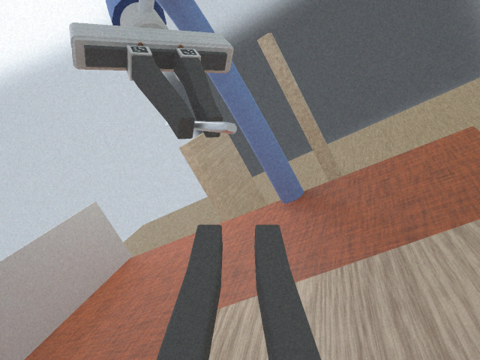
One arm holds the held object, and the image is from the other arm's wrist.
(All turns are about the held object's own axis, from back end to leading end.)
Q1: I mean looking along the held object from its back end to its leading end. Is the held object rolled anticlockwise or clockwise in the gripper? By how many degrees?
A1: anticlockwise, 13.1°
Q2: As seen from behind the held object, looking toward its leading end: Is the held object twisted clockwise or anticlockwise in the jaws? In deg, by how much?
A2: anticlockwise, 13.1°
